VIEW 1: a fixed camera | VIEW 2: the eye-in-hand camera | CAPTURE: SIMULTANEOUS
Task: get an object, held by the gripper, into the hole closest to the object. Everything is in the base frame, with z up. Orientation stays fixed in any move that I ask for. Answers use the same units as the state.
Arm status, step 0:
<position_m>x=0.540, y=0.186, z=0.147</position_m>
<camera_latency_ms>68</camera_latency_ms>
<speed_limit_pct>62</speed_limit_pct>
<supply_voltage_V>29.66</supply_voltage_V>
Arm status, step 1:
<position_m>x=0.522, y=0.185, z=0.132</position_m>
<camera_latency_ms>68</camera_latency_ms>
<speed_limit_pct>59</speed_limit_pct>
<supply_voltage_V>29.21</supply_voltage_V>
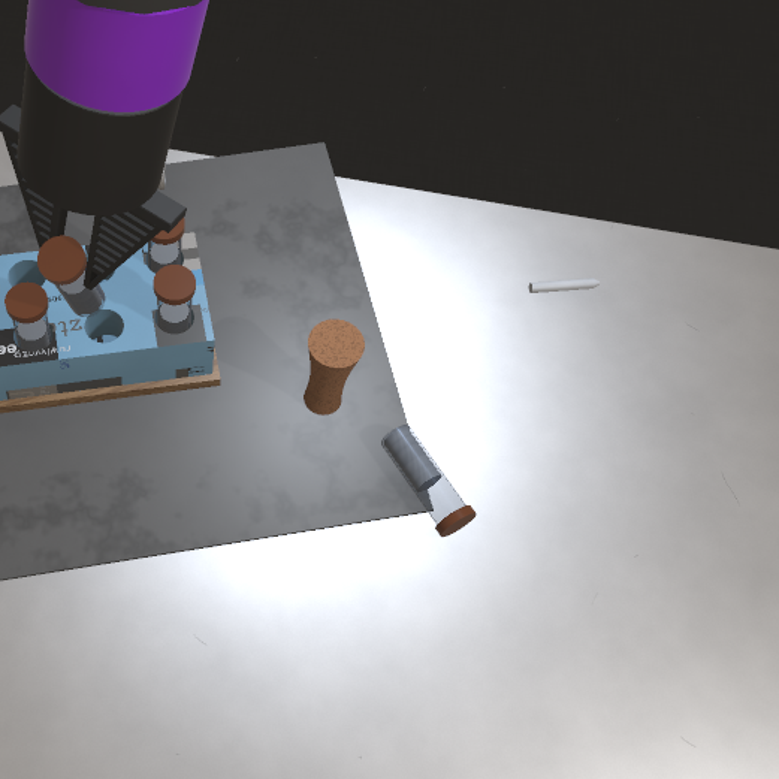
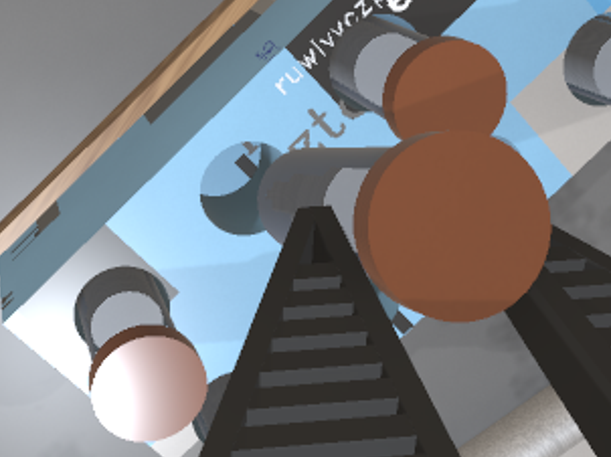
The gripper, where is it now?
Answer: x=0.522, y=0.185, z=0.132
